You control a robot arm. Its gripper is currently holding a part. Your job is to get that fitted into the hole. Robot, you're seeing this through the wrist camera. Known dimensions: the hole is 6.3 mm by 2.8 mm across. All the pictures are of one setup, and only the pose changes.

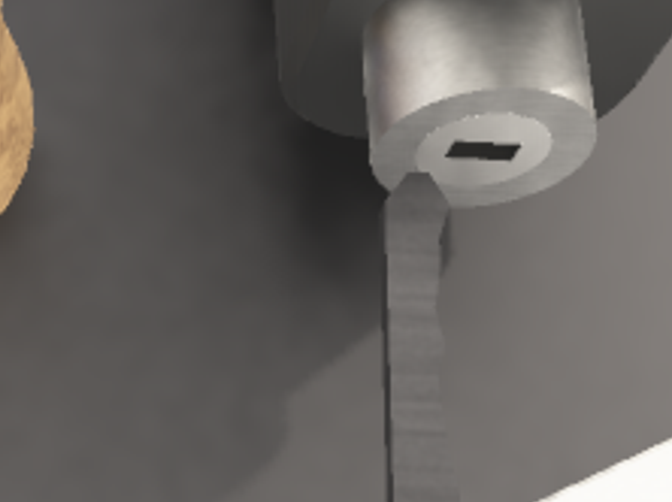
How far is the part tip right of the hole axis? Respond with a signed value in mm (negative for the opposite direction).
-6.1
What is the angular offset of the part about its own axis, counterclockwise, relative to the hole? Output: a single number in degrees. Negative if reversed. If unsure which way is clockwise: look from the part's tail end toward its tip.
5
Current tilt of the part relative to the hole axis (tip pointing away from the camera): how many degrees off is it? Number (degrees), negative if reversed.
-3
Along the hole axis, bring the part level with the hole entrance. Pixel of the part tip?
(411, 143)

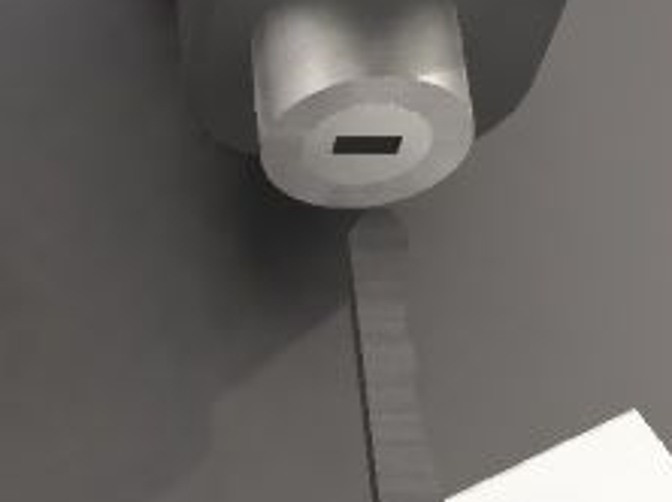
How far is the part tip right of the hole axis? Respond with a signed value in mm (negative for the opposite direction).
0.0
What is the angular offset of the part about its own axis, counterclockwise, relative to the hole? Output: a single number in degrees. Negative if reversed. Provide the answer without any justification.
0
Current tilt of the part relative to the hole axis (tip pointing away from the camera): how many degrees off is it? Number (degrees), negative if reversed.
0
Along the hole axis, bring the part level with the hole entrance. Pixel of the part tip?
(366, 145)

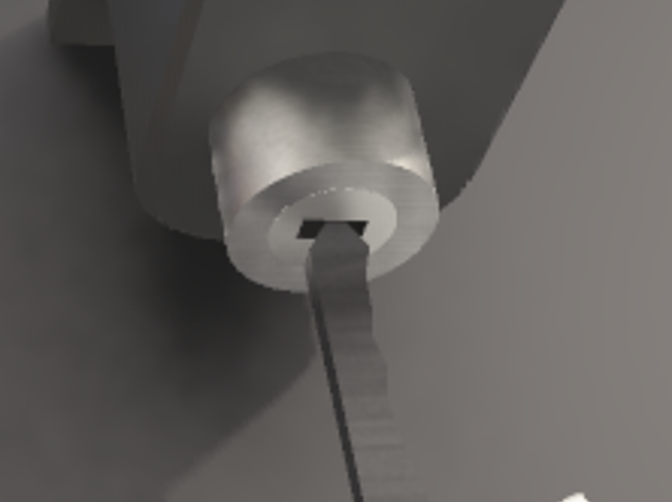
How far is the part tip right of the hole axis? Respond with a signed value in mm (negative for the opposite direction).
0.0
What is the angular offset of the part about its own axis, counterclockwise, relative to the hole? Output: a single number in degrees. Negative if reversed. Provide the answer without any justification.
3
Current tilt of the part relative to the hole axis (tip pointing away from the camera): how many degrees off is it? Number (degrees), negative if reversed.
1
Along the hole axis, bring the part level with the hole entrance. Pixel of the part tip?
(332, 229)

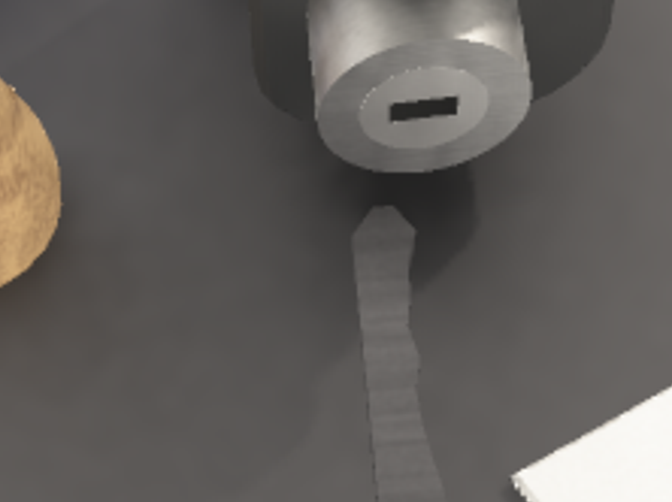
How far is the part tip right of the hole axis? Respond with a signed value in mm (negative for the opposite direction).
-4.9
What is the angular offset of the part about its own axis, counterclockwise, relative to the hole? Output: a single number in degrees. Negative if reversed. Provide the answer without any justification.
-1
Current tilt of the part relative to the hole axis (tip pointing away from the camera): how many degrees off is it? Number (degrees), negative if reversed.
0
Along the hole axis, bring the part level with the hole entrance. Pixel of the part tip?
(370, 115)

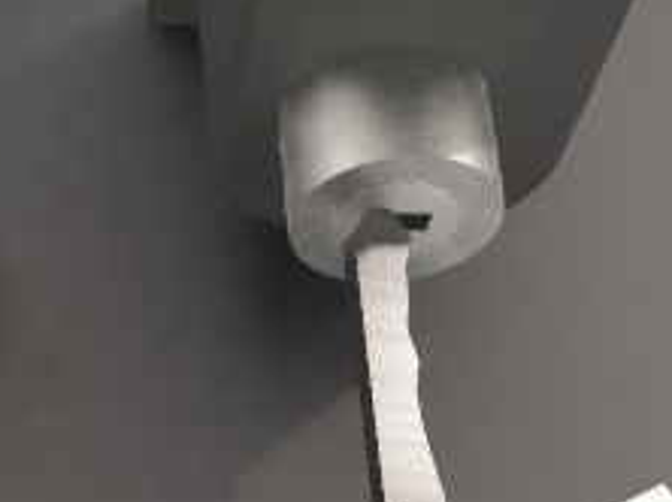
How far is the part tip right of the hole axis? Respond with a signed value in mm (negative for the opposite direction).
-1.7
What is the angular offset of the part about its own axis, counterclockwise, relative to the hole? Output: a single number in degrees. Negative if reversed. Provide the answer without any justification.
-11
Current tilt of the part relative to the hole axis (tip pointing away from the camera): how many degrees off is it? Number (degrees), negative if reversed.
0
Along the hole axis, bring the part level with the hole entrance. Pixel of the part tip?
(374, 210)

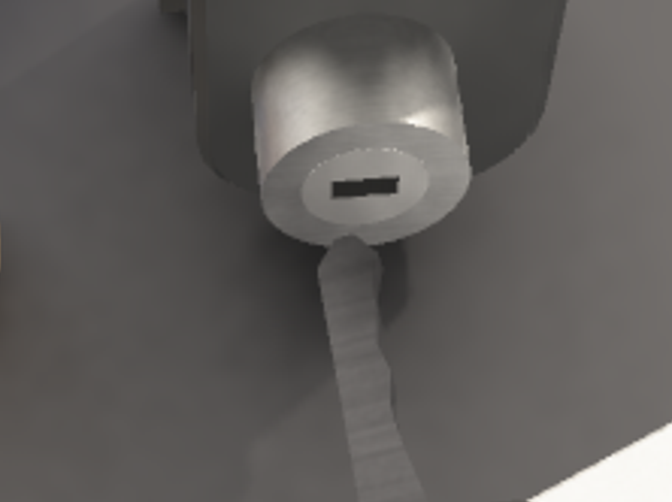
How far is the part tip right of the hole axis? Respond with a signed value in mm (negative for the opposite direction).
-2.3
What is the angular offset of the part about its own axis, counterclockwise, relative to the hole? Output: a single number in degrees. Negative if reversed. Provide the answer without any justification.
14
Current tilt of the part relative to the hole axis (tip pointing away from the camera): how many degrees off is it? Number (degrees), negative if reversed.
5
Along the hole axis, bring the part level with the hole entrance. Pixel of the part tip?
(340, 187)

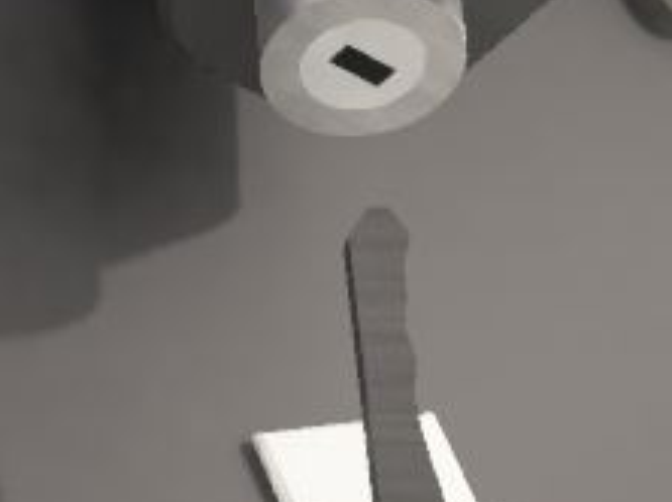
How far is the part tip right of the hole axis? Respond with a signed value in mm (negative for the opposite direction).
-0.1
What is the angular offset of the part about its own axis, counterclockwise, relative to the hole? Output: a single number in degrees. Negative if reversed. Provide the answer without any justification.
30
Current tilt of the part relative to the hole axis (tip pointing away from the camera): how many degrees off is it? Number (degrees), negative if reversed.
-5
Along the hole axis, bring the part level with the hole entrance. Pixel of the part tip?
(361, 66)

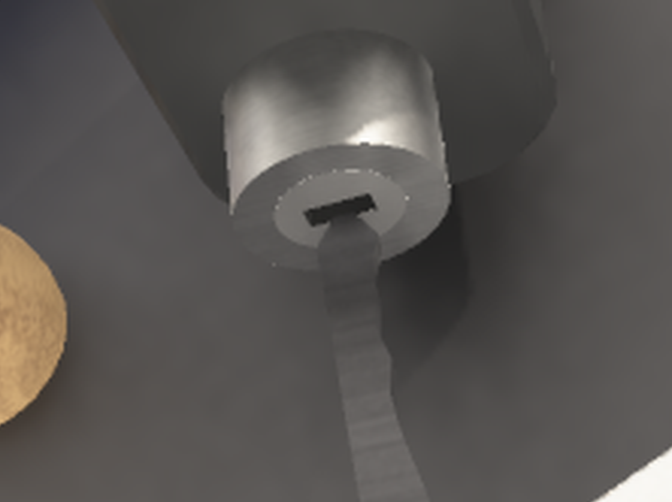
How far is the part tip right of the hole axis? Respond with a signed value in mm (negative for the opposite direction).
0.4
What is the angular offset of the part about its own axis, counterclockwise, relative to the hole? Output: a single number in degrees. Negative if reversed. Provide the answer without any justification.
-7
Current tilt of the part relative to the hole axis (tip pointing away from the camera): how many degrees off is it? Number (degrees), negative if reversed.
1
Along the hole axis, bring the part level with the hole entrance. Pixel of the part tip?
(345, 220)
